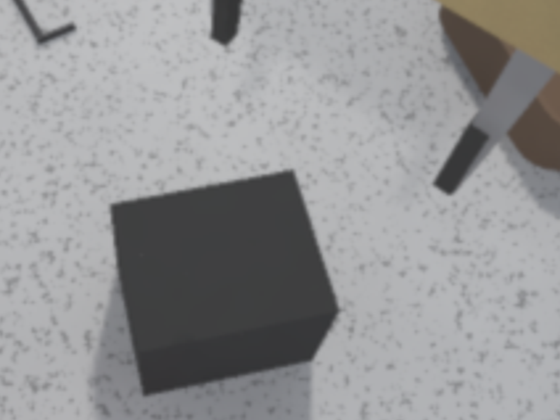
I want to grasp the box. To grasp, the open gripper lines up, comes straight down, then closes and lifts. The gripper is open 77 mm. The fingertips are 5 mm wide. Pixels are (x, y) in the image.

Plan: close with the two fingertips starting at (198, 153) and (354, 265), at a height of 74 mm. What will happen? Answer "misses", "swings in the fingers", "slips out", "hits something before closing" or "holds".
misses
